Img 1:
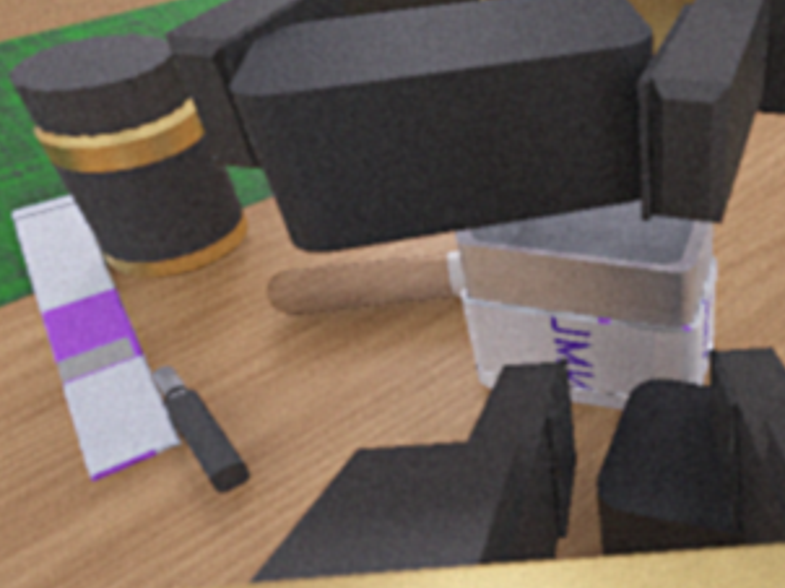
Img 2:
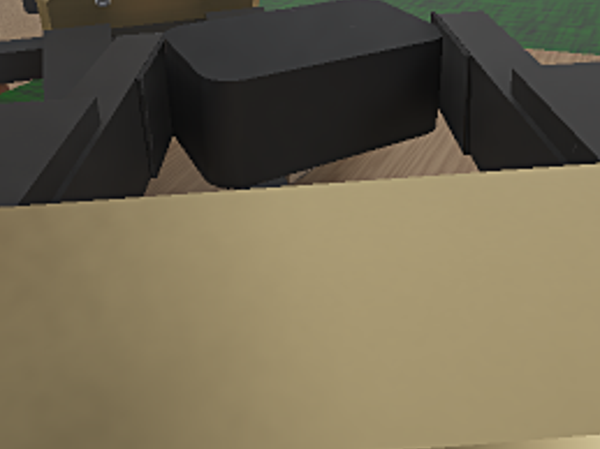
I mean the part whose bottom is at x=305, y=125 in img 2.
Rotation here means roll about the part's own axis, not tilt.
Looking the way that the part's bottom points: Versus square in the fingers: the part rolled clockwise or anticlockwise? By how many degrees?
anticlockwise, 27°
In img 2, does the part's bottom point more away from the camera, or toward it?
away
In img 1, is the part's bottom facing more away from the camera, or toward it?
away
